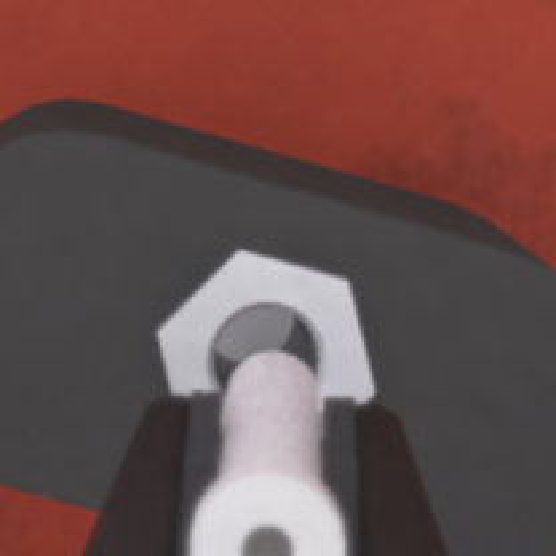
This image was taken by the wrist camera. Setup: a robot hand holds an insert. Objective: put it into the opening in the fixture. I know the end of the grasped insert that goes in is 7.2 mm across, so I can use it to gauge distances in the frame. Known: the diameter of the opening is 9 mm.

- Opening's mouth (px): (266, 362)
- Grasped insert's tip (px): (273, 397)
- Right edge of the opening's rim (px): (319, 361)
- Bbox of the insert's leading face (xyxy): [227, 351, 319, 443]
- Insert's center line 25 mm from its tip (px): (268, 539)
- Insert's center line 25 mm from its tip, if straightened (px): (312, 502)
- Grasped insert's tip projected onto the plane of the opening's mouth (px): (258, 358)
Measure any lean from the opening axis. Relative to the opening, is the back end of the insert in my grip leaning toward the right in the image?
No
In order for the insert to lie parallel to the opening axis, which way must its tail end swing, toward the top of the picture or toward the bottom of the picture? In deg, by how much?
Up, 5°
